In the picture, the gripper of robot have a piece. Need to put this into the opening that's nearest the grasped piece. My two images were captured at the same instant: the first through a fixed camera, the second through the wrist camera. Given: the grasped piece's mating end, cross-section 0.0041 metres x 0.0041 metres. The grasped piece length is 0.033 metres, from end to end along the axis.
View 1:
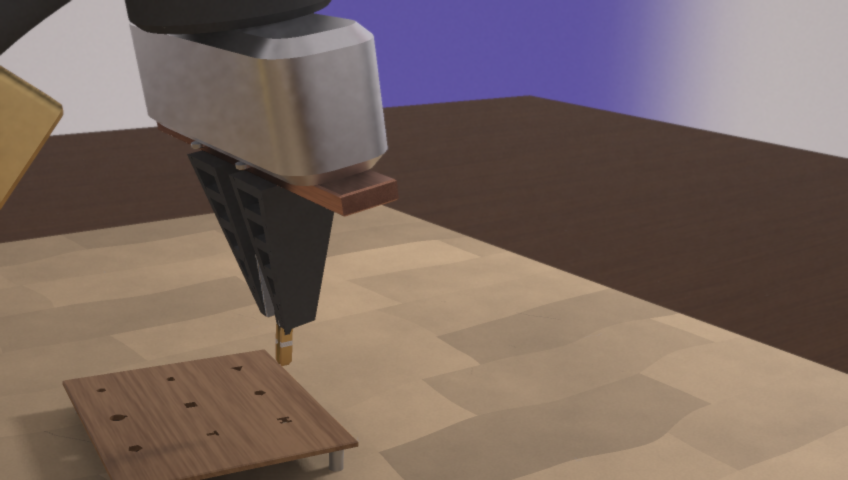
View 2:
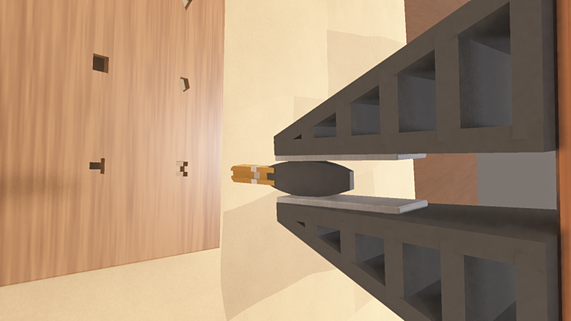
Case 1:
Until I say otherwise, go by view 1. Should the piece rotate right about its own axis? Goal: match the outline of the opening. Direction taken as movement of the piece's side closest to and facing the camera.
No

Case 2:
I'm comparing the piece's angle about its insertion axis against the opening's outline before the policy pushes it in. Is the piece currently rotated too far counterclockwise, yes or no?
Yes.

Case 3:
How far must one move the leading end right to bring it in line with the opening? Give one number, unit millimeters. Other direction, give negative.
0.4

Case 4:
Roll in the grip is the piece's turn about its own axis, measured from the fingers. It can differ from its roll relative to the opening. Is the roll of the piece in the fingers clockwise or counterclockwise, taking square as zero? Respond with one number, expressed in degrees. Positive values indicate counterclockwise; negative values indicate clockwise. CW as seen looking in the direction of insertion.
2.8

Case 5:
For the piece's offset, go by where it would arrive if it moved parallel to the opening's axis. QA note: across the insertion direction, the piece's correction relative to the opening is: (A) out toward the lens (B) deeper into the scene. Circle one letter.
B

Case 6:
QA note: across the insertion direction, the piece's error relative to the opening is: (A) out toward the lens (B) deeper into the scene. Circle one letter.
A

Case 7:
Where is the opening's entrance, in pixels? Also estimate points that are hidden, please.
[284, 420]

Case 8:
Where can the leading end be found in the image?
[283, 364]

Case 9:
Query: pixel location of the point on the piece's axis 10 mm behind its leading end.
[284, 336]

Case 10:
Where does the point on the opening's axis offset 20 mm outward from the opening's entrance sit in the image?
[284, 366]

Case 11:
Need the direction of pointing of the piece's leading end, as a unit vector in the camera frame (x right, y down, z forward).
[-0.06, 0.95, 0.31]

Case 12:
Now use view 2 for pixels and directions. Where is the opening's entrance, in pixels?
[181, 168]

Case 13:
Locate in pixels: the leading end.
[234, 172]

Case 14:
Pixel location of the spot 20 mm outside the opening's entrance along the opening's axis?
[232, 168]

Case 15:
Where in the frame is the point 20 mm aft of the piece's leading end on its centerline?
[299, 177]

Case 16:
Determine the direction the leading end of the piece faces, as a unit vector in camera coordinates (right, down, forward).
[-0.81, -0.03, 0.58]

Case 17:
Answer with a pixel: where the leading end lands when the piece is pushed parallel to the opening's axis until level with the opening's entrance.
[179, 172]

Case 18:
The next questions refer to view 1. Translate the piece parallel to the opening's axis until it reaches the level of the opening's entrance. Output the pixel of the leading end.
[283, 421]
